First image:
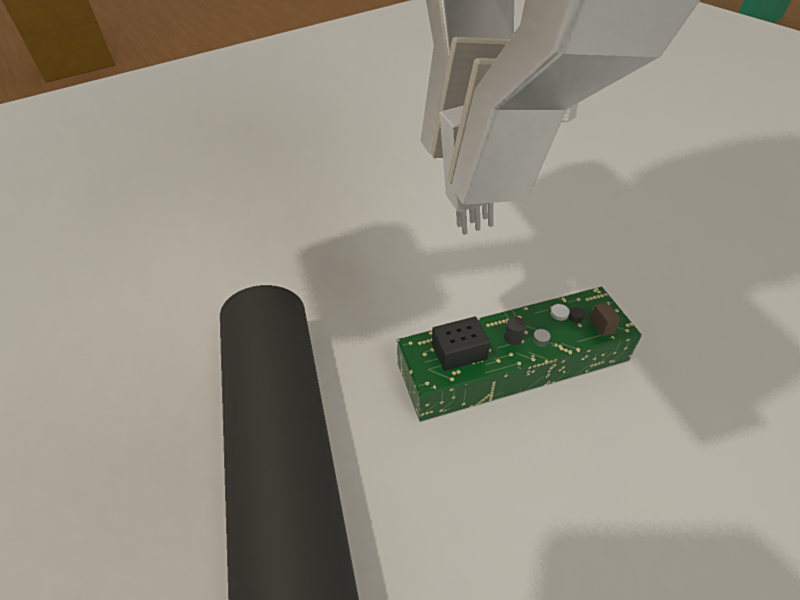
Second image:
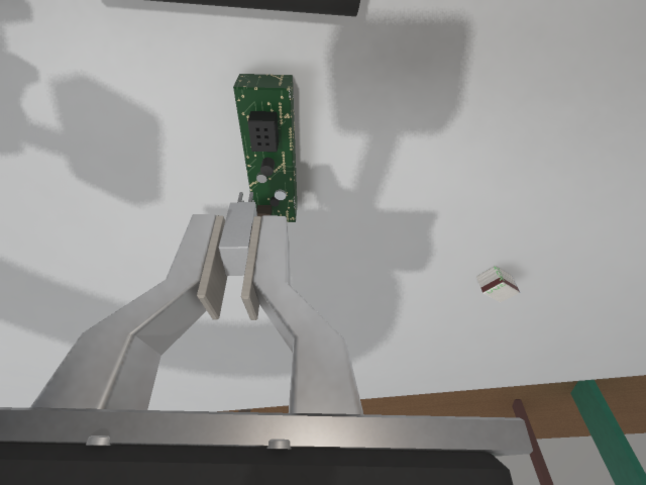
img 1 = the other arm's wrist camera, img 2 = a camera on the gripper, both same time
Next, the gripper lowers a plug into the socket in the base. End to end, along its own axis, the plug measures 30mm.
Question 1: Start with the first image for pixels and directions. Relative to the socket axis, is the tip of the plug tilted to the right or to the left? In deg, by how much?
6° right

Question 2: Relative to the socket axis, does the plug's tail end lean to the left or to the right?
Left

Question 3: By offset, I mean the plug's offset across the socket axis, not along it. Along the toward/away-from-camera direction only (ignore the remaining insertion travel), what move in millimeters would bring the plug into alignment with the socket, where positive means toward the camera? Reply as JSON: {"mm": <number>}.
{"mm": 1}

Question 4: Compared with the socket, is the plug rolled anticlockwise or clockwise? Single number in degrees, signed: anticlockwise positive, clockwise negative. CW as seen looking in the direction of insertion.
0

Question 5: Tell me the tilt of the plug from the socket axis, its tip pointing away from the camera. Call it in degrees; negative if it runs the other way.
-1

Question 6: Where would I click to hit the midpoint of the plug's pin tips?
(475, 225)

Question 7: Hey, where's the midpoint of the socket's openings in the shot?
(461, 333)

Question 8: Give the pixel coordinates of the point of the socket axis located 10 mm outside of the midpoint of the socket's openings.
(463, 312)

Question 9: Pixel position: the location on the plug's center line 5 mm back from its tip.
(474, 209)

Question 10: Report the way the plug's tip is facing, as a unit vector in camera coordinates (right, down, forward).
[0.13, 0.70, 0.70]

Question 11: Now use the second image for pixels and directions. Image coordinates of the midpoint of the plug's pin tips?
(247, 201)

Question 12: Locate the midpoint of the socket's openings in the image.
(262, 137)

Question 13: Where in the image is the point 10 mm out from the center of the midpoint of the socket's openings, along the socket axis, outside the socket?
(259, 149)

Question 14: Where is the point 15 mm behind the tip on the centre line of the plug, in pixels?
(242, 228)

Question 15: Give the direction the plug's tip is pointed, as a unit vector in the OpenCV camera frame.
[-0.06, -0.64, 0.76]

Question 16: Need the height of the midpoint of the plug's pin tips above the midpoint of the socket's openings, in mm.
42

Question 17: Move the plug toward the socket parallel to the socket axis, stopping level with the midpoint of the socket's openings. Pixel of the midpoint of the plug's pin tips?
(263, 139)

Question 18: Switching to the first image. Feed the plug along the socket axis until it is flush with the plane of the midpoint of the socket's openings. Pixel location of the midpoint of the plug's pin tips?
(463, 332)

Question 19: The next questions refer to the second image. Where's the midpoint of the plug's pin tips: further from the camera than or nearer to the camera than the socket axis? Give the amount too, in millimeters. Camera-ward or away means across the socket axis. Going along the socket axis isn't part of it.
1 mm further

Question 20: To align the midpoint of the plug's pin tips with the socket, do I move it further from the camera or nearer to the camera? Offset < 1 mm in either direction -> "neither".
neither
